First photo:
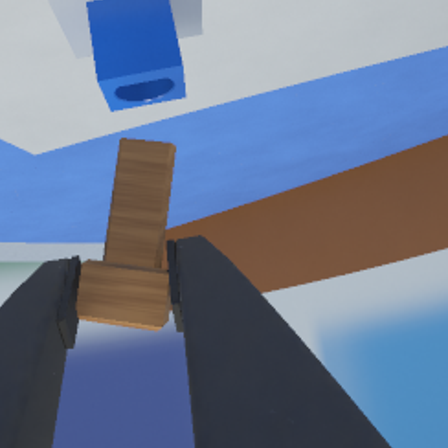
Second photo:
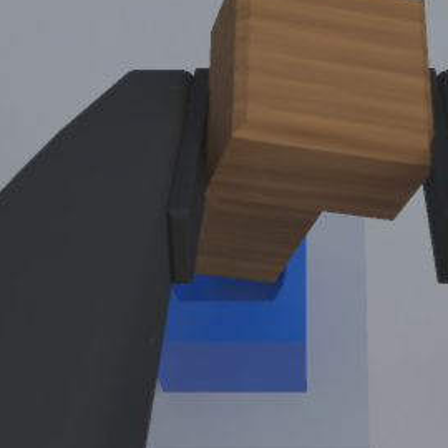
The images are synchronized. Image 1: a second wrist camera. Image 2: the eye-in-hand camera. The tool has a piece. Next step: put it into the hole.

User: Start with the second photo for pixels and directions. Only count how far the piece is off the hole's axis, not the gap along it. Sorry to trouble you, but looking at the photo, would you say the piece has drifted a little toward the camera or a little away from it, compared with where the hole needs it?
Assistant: toward
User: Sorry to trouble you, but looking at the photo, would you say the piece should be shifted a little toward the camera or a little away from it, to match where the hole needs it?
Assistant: away
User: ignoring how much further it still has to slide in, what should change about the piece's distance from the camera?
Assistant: make it farther
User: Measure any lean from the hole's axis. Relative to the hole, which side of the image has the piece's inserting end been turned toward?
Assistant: Left
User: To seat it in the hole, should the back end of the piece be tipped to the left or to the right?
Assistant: left
